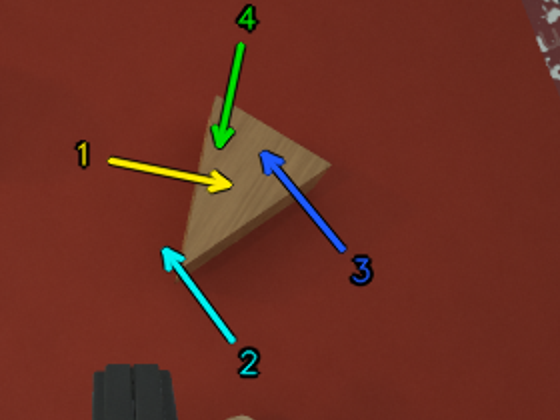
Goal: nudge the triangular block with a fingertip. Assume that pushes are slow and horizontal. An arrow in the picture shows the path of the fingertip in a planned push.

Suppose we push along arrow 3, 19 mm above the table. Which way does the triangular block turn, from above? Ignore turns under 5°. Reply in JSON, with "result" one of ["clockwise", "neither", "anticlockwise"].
{"result": "anticlockwise"}

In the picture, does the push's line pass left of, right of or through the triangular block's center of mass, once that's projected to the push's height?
Right of it

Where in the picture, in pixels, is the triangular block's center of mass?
(237, 186)

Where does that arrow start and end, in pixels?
From (342, 249) to (264, 154)
